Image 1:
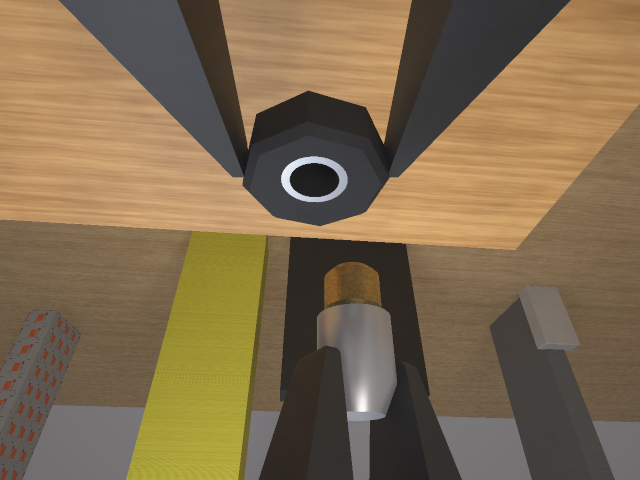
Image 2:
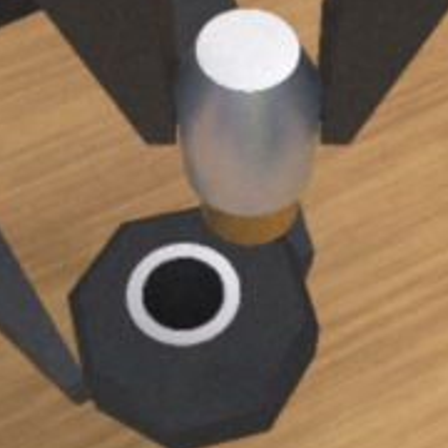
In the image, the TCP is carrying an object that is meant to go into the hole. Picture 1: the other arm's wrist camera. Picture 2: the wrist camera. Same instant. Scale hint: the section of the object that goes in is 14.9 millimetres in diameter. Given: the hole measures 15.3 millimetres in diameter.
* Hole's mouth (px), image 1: (314, 180)
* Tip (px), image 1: (351, 271)
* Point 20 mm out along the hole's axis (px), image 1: (313, 234)
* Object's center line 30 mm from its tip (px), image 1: (356, 383)
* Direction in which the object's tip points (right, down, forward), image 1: [0.00, -0.83, 0.56]
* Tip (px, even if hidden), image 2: (249, 209)
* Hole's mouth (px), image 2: (183, 293)
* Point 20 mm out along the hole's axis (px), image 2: (175, 239)
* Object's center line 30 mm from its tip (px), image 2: (248, 87)
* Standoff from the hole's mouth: 28.3 mm
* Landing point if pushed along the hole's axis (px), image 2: (250, 290)
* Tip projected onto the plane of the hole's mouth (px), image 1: (347, 194)

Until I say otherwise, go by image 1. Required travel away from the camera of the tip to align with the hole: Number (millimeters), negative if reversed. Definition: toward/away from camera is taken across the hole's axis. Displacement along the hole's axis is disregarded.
-6.4
